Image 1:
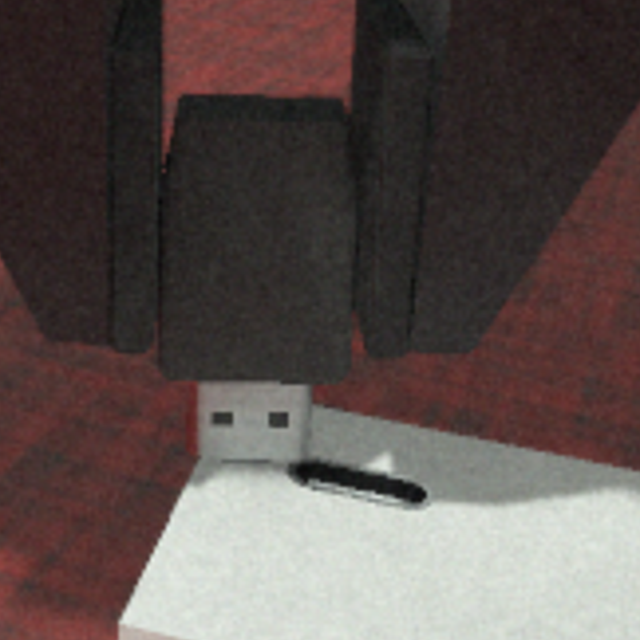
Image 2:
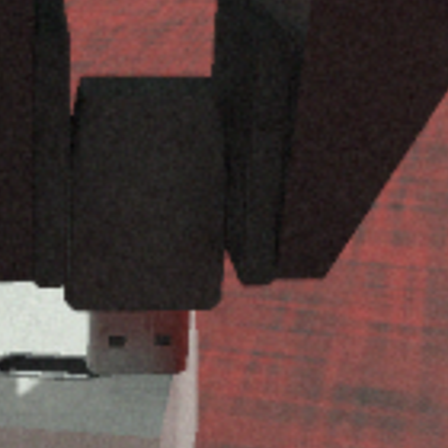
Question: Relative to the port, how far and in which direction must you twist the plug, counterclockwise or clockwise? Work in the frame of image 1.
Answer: Twist it 14° clockwise.
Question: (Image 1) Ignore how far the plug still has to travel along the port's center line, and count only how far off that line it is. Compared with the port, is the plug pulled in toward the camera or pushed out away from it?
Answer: Pushed out
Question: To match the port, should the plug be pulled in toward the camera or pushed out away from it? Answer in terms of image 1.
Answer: Pulled in
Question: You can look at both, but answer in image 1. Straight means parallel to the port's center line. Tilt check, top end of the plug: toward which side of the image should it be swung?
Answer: Right
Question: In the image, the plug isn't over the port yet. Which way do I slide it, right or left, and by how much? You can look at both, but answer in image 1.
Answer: Right, 7.6 mm
